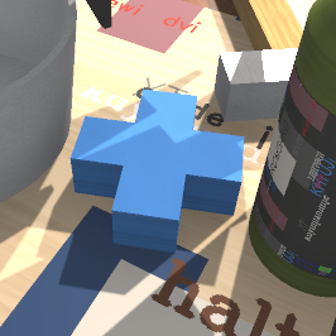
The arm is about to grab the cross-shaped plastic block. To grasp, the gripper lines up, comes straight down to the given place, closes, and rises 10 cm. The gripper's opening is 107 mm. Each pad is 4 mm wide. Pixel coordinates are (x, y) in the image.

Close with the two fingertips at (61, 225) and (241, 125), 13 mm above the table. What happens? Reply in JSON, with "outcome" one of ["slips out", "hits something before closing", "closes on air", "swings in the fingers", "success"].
{"outcome": "success"}
